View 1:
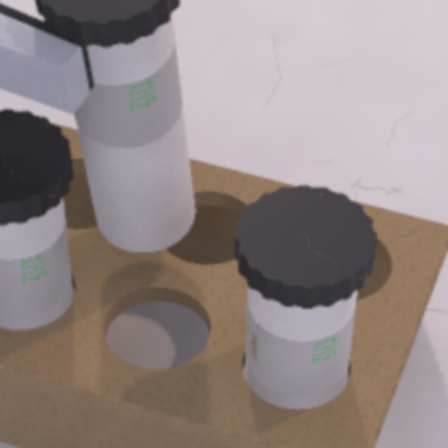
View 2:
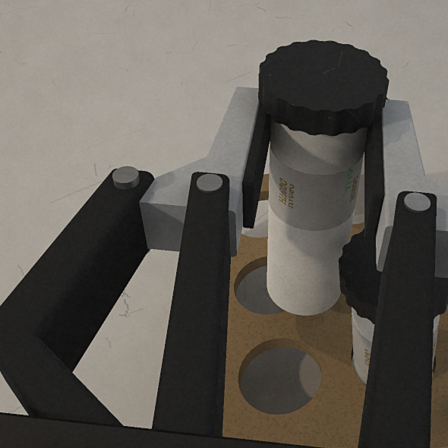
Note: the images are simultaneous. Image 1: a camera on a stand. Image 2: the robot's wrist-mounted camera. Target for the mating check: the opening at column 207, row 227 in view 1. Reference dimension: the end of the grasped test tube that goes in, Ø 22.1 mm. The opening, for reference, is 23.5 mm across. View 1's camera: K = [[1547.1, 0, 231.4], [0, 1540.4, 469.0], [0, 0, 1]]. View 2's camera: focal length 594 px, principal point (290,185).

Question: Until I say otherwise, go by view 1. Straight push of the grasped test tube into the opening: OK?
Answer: Not yet. Swing the grasped test tube's top 4 degrees to the right and 7 degrees further from the camera, pivoting on its bottom. Shift the grasped test tube 13.8 mm to the right and 5.7 mm further from the camera. Then push it straight in.
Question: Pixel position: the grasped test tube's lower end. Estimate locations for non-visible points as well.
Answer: (146,215)
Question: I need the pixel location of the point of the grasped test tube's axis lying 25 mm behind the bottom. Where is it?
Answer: (134,141)
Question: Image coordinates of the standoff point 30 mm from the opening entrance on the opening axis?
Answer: (207,129)
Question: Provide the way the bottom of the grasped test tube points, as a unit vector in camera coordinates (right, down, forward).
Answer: [0.05, 0.47, 0.88]
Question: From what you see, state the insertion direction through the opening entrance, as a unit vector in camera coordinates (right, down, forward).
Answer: [-0.01, 0.57, 0.82]
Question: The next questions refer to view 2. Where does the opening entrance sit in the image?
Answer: (270,283)
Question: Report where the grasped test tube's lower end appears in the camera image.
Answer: (304,285)
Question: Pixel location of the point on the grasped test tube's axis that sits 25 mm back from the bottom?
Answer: (309,228)
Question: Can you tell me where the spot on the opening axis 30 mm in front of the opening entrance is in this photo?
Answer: (258,218)
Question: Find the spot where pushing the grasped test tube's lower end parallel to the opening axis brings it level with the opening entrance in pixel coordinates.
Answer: (306,306)
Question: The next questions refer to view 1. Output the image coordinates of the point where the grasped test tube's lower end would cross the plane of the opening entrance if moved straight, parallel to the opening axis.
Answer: (147,246)
